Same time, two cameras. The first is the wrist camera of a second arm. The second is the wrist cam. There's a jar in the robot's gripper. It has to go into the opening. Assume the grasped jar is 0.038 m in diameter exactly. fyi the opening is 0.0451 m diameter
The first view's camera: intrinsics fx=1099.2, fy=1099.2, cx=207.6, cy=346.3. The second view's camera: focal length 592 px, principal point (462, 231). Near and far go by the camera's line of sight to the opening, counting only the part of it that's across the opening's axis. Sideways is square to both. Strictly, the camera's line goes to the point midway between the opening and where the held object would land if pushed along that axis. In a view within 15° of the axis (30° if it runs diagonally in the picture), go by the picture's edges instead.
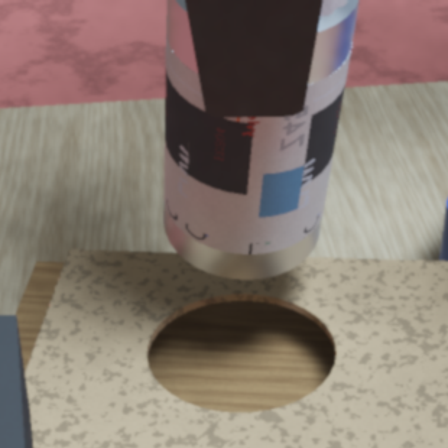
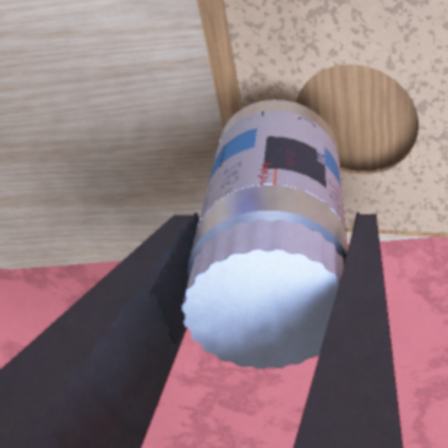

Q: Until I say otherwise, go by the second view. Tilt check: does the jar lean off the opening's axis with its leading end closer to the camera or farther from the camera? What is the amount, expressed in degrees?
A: 9.3° farther
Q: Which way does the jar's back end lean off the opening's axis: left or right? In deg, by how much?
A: 9.3° right
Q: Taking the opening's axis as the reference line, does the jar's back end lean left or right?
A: right
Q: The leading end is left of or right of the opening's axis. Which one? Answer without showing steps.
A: left
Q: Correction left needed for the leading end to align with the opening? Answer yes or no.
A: no
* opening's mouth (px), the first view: (241, 349)
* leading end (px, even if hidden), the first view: (241, 227)
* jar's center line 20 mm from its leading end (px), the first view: (247, 165)
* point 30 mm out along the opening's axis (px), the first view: (239, 243)
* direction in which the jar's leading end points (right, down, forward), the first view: [-0.04, 0.63, 0.78]
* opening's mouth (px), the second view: (357, 123)
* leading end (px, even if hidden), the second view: (280, 150)
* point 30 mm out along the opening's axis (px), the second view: (344, 169)
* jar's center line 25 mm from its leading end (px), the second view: (277, 188)
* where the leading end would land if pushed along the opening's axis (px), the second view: (293, 122)
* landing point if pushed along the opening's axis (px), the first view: (242, 292)
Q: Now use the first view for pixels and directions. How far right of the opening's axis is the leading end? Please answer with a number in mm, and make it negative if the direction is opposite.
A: 0
